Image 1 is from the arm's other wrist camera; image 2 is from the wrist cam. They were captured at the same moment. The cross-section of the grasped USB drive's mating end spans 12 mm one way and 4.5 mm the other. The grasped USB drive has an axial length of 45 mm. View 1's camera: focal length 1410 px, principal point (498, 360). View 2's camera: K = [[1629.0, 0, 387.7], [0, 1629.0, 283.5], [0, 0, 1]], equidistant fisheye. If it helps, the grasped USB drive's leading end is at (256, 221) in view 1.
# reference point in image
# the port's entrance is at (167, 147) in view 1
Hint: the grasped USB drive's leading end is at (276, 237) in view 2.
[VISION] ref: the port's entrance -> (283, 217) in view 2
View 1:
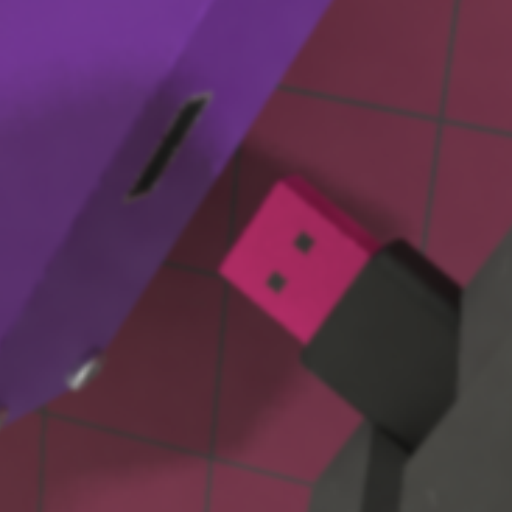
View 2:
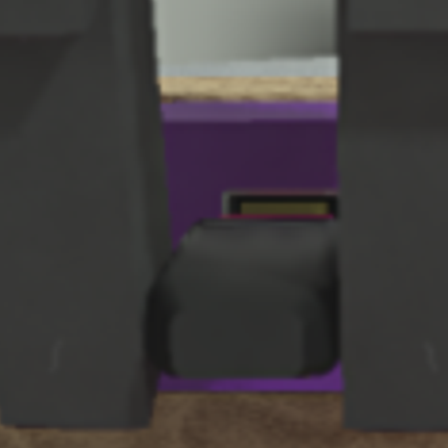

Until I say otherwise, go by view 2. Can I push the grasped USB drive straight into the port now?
Yes. It's lined up and straight, so guide it straight in.
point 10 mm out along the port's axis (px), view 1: (243, 210)
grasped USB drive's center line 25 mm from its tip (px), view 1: (446, 380)
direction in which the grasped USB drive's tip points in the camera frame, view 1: [-0.77, -0.64, 0.03]
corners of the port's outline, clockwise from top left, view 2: (227, 195), (339, 195), (339, 239), (228, 239)
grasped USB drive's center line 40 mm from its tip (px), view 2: (242, 329)
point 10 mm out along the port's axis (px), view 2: (277, 234)
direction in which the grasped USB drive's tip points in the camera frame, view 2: [0.00, -0.21, 0.98]
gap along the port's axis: 11.7 mm
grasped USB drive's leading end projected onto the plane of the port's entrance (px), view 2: (283, 217)
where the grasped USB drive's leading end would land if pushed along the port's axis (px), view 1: (167, 147)
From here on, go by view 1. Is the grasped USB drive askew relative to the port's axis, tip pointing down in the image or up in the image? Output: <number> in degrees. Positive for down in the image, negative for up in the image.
0
